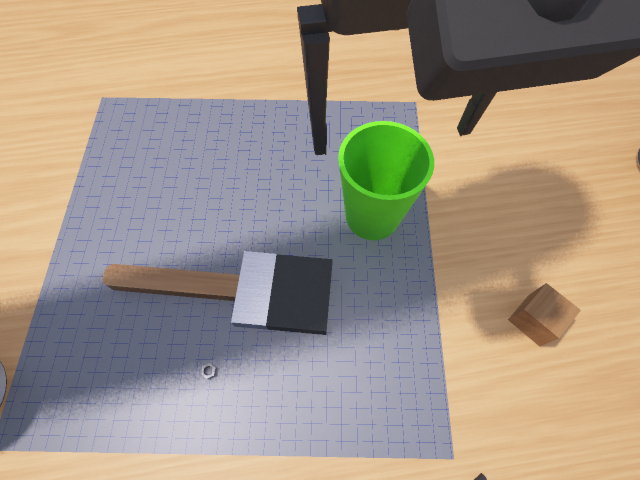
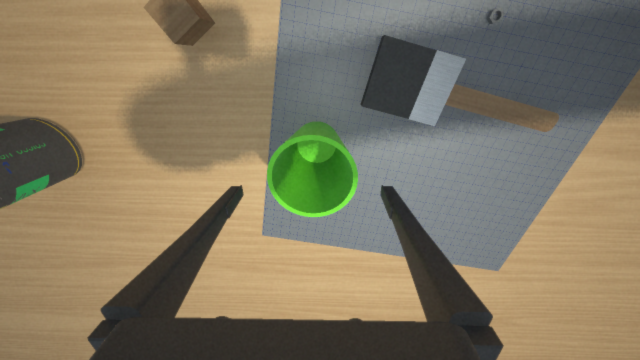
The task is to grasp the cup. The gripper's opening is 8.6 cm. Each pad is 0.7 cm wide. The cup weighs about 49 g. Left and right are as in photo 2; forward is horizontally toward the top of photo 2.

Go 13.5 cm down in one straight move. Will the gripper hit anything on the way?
Yes
